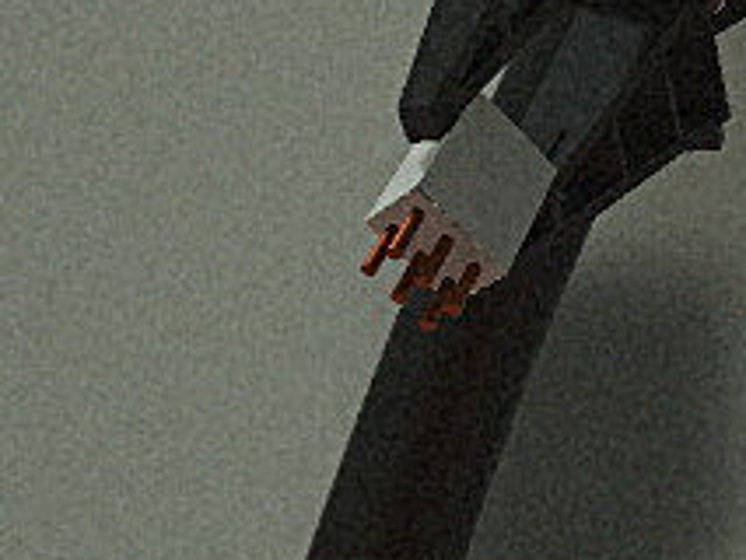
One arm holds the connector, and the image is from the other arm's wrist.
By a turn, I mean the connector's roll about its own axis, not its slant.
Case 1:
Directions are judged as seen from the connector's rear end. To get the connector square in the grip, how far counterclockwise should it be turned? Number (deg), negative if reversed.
29
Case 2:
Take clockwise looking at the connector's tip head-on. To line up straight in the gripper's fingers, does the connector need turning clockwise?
yes
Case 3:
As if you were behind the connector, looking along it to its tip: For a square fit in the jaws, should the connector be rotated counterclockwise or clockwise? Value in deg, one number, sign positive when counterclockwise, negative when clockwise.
29
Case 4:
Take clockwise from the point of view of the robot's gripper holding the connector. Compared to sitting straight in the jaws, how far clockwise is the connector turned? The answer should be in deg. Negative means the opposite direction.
29
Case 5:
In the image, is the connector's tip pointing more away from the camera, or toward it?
toward
